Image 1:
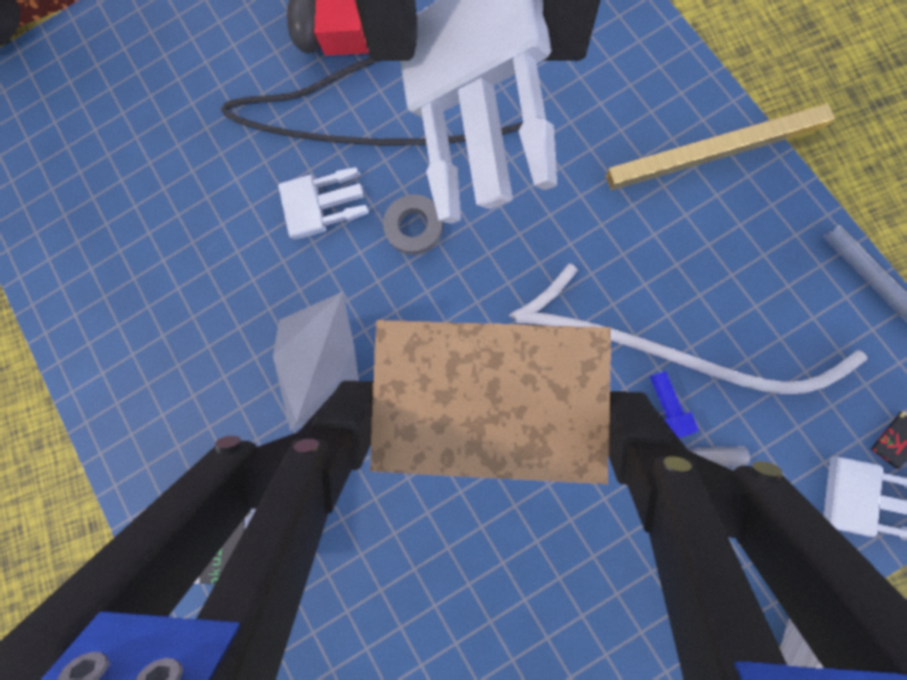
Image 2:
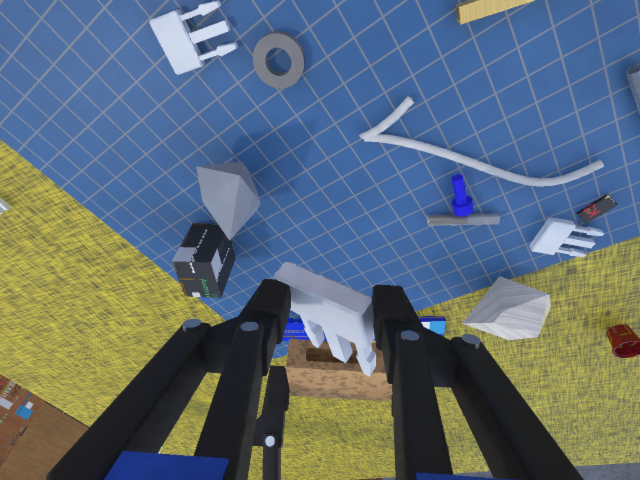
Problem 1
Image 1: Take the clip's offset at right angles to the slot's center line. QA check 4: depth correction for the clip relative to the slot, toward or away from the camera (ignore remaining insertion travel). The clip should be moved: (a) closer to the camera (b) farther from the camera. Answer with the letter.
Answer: b
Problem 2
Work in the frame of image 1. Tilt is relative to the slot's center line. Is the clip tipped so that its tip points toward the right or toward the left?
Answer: Its tip points toward the right.
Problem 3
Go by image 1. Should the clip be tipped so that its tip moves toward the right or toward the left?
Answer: Its tip should move toward the left.
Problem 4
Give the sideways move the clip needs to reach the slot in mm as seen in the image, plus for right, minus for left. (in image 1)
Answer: -1.0 mm
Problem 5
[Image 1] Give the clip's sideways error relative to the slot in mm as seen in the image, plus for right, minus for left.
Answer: +1.0 mm
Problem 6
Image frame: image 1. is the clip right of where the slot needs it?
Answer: yes
